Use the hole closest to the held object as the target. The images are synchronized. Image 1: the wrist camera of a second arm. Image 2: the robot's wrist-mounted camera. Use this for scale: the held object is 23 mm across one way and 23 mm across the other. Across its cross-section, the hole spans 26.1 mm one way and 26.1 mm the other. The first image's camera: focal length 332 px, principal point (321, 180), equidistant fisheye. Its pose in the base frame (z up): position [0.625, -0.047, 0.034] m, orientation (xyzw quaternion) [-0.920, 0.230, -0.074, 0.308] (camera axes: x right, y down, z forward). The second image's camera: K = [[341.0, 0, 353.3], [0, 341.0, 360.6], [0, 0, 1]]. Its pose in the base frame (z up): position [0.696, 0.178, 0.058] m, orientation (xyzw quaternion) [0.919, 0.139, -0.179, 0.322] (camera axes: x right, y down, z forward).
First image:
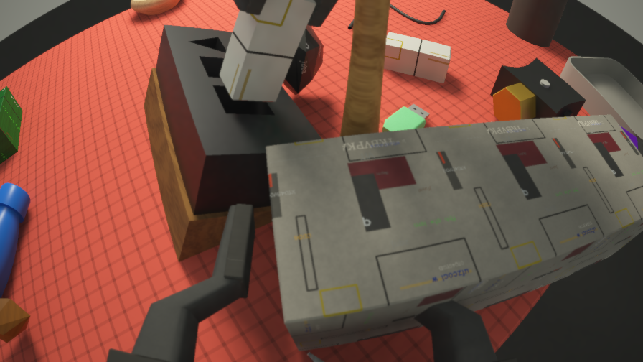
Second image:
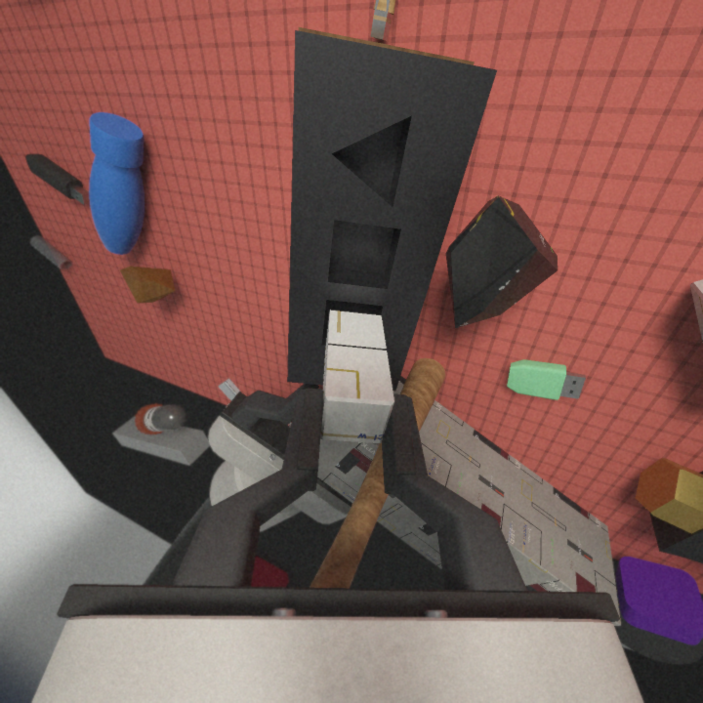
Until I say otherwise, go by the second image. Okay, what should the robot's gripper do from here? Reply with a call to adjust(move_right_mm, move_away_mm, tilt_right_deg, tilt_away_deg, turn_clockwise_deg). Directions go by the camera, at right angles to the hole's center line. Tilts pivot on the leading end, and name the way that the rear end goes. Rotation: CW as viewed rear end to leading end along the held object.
adjust(-0.4, 0.4, 0, 0, 0)
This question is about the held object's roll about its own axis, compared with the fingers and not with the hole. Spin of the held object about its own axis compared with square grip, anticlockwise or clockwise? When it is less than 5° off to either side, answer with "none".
none
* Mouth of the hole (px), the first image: (243, 99)
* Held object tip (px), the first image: (246, 89)
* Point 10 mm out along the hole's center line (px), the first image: (248, 82)
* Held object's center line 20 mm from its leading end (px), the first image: (258, 53)
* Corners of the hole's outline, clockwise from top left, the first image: (212, 85), (257, 88), (275, 115), (225, 113)
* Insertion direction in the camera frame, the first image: [-0.39, 0.71, 0.59]
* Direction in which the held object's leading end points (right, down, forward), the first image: [-0.39, 0.70, 0.59]
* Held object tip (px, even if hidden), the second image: (352, 332)
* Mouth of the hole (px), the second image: (351, 326)
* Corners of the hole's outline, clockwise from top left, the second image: (326, 299), (383, 305), (373, 349), (321, 344)
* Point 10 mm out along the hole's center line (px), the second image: (351, 338)
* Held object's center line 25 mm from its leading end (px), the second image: (353, 368)
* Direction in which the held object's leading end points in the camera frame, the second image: [-0.02, -0.65, 0.76]
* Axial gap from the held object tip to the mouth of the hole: 5.8 mm
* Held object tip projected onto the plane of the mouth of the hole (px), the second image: (351, 325)
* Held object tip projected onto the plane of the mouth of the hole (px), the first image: (243, 99)
